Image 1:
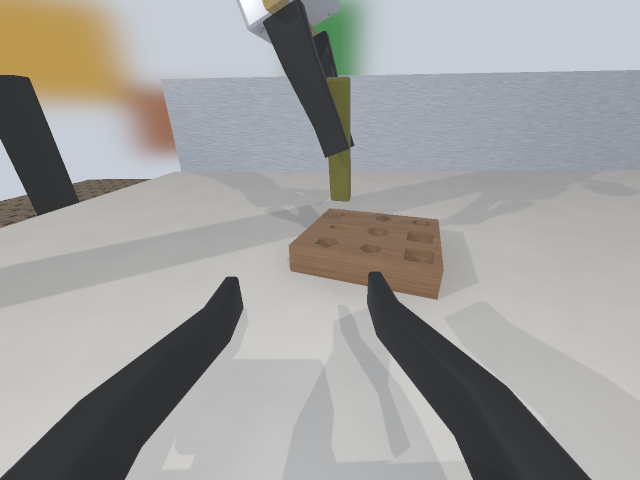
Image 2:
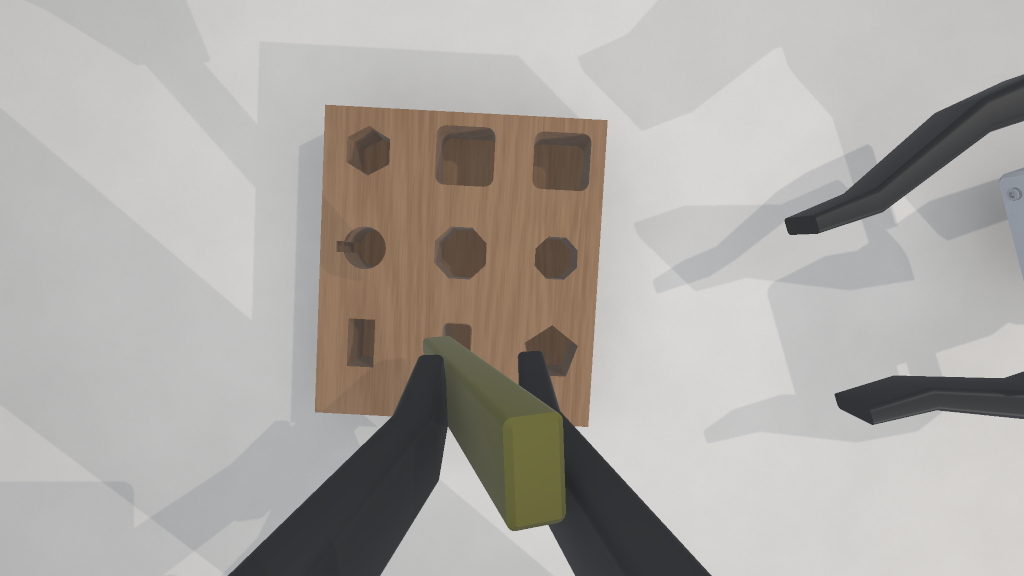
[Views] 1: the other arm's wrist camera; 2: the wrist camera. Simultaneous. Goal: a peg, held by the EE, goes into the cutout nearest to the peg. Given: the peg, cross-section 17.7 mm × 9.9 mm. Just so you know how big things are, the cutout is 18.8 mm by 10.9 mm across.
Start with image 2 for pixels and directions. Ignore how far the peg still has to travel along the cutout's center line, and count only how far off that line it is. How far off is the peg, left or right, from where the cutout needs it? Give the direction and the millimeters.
2.9 mm left

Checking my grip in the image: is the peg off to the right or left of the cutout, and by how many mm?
Left, 2.9 mm

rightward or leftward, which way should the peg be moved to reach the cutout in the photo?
rightward

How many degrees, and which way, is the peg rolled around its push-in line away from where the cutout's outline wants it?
5° counterclockwise.

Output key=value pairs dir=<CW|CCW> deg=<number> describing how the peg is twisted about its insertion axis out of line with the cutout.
dir=CCW deg=5

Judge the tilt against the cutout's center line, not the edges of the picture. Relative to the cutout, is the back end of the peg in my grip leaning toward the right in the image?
Yes

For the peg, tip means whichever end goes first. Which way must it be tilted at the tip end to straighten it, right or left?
right

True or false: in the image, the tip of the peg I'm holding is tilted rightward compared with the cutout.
False
